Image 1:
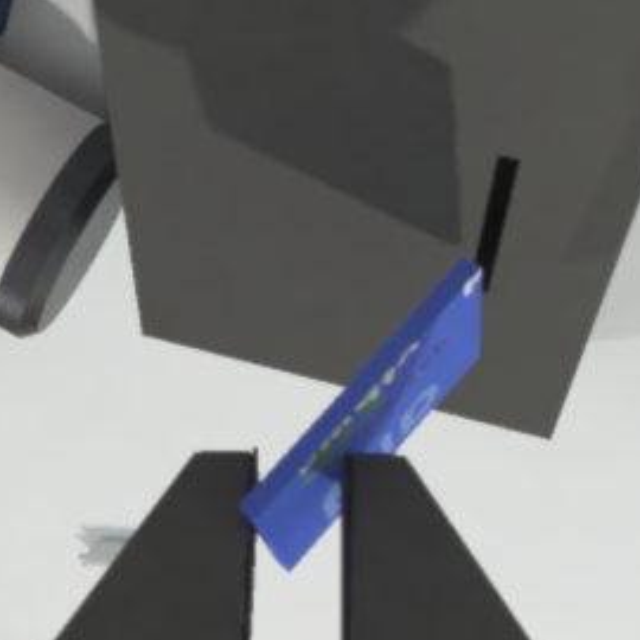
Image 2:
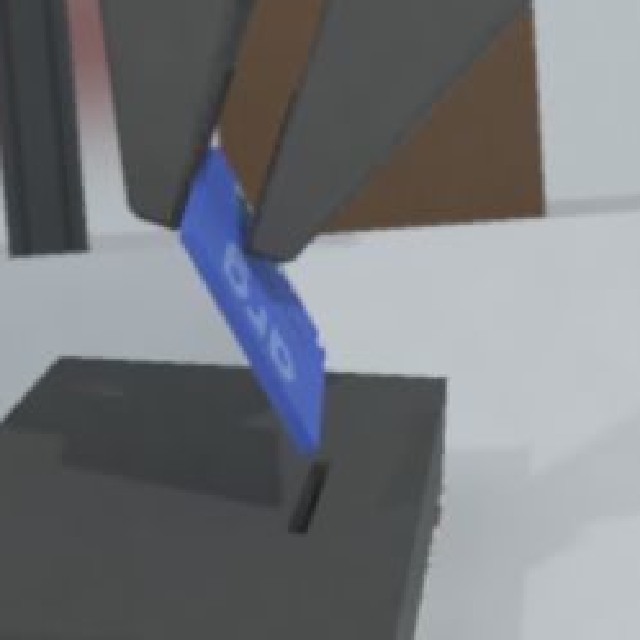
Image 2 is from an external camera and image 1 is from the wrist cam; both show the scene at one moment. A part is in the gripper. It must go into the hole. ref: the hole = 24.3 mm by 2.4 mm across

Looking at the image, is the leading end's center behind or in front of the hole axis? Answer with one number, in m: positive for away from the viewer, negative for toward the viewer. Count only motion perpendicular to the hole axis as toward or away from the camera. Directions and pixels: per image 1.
-0.001
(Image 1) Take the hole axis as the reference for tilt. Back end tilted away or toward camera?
away
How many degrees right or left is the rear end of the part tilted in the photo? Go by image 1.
26° left.
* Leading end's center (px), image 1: (473, 308)
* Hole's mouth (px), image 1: (492, 228)
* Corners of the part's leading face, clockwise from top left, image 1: (465, 254), (482, 267), (480, 355), (465, 343)
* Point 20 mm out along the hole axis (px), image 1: (456, 377)
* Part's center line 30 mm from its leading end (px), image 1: (279, 527)
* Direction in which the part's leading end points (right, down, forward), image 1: [0.67, -0.69, 0.28]
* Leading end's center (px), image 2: (315, 399)
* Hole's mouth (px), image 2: (309, 496)
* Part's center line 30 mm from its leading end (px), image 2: (205, 201)
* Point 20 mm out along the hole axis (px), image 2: (316, 340)
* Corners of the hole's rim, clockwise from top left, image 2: (312, 461), (331, 462), (306, 534), (285, 533)
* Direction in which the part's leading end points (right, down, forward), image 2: [0.40, 0.85, 0.34]
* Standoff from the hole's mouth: 0.012 m
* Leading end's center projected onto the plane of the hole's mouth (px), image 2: (311, 492)
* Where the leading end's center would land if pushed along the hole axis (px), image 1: (494, 221)
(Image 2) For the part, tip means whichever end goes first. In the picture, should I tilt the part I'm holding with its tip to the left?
Yes
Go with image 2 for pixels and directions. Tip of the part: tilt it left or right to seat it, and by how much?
Left by 28°
